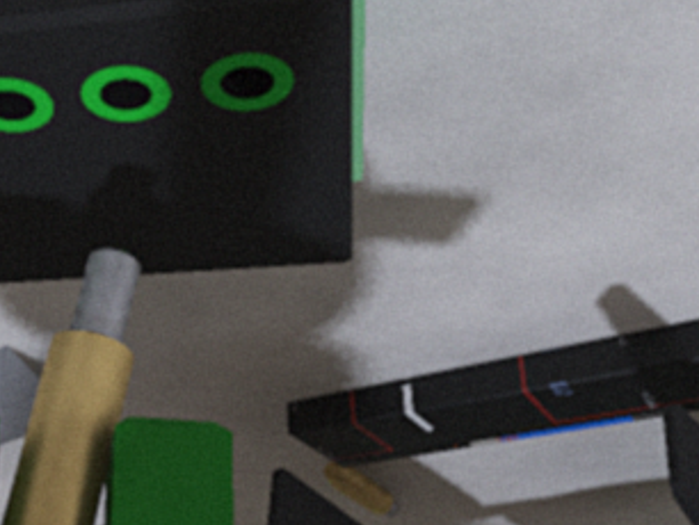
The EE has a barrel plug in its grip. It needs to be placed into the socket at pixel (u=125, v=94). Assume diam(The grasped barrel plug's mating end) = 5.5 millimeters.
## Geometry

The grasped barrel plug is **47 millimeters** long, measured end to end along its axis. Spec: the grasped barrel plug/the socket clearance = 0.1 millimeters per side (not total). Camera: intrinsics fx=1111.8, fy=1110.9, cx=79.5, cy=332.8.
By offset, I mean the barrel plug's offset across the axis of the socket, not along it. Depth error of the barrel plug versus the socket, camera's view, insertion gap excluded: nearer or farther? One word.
farther
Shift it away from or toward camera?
Toward
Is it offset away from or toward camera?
Away
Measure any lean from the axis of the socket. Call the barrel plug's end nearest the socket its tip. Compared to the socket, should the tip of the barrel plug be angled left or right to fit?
Left.
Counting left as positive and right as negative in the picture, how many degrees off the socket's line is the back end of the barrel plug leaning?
11°
